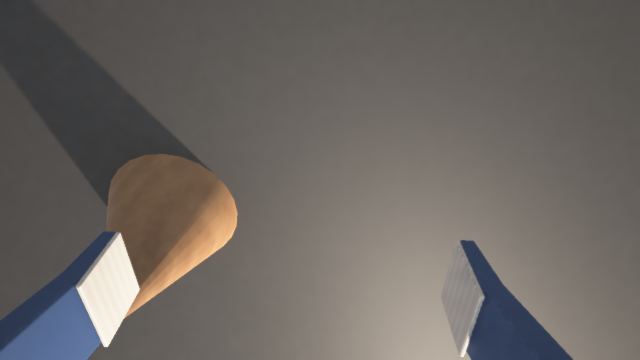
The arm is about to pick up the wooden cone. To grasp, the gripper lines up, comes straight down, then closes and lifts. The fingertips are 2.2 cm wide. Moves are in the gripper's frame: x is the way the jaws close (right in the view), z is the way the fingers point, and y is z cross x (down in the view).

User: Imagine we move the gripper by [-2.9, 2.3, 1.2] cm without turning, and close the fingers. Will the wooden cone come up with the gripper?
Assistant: Yes

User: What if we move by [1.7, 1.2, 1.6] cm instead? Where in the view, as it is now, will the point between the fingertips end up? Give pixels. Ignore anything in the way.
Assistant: [343, 259]

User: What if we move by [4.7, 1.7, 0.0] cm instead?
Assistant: [441, 310]

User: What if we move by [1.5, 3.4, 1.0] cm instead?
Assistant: [334, 317]

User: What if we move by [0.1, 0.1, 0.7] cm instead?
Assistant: [294, 250]

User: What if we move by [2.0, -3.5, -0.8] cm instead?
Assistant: [370, 176]

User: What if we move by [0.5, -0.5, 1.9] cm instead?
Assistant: [308, 214]
